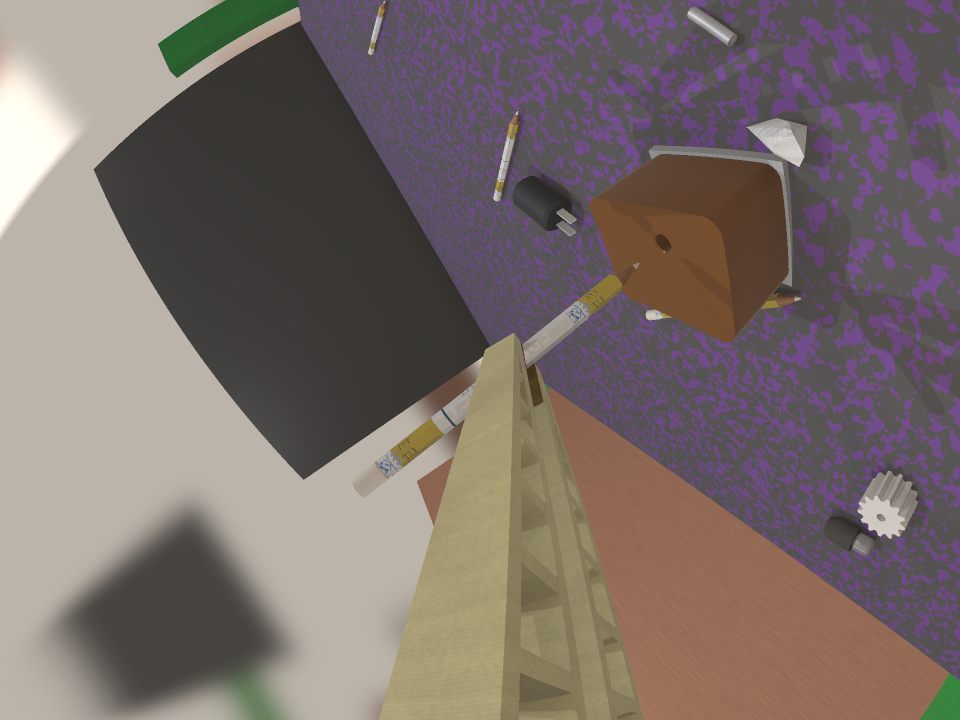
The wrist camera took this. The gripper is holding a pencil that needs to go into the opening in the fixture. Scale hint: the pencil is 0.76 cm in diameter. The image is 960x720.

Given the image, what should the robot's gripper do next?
It's lined up and straight, so guide it straight in.
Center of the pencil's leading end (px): [638, 263]
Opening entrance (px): [662, 243]
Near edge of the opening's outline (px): [666, 239]
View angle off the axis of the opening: 54°
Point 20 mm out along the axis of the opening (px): [630, 270]
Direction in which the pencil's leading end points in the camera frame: [0.78, -0.62, 0.09]
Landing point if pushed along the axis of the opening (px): [662, 243]
